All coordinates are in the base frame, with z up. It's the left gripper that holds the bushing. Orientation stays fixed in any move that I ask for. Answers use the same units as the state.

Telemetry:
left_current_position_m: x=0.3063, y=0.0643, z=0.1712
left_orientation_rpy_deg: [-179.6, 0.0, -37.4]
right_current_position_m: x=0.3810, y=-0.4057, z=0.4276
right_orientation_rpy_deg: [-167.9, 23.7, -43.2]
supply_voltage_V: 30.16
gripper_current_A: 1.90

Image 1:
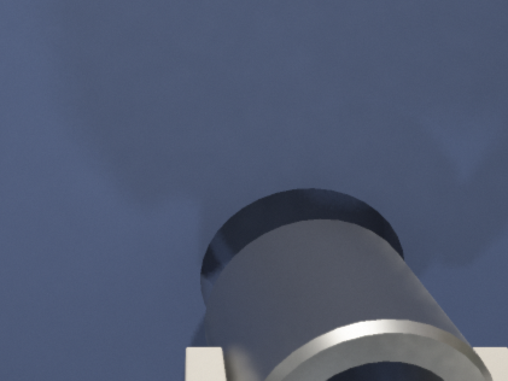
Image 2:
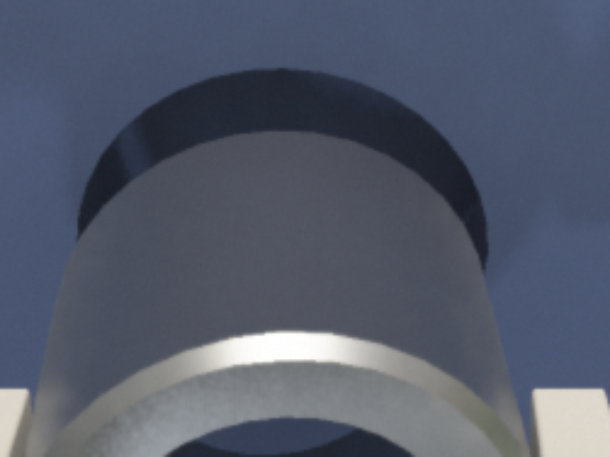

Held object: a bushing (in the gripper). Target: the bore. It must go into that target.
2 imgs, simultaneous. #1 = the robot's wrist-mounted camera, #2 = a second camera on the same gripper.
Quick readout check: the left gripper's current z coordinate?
0.1712 m
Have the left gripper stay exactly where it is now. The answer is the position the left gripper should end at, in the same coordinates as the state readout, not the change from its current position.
x=0.3063, y=0.0643, z=0.1712
